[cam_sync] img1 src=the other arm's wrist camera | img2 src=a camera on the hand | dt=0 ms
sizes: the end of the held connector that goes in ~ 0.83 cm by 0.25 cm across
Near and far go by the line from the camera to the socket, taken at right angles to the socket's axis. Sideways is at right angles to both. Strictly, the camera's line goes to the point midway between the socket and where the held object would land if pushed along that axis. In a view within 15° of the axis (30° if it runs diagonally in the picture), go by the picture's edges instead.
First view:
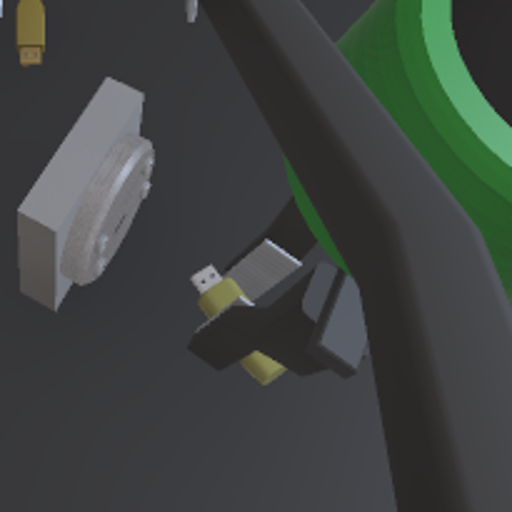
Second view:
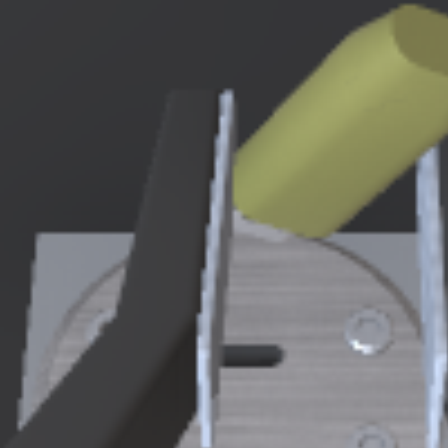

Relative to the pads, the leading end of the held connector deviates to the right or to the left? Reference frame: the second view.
left
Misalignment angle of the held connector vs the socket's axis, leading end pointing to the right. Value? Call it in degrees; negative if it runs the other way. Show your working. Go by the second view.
Leading end at (251, 225)
30 mm back along its center line: (401, 83)
If it were straight, that would be at (241, 47)
The difference has a component of 157.9 px to the right
At about 11.2 px/mm, that's 157.9 / 11.2 = 14.1 mm
Its rear end leans asin(14.1 / 30) = 28° that way, so its leading end points to the left
=> -28
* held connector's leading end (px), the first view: (201, 271)
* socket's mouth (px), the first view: (119, 224)
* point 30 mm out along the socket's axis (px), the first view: (203, 269)
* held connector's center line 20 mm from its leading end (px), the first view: (240, 325)
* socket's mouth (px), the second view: (248, 356)
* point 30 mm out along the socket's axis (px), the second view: (240, 224)
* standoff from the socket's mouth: 29.7 mm
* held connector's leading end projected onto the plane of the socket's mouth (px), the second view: (258, 356)
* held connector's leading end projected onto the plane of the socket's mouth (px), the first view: (117, 227)
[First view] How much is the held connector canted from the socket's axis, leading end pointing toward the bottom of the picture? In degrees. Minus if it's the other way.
-24
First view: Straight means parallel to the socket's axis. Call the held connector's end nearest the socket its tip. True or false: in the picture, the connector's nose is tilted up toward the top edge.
True
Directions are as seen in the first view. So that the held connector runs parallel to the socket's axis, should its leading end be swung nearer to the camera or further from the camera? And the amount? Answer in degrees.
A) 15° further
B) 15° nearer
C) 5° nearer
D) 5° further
B
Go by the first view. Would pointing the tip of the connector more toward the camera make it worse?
No
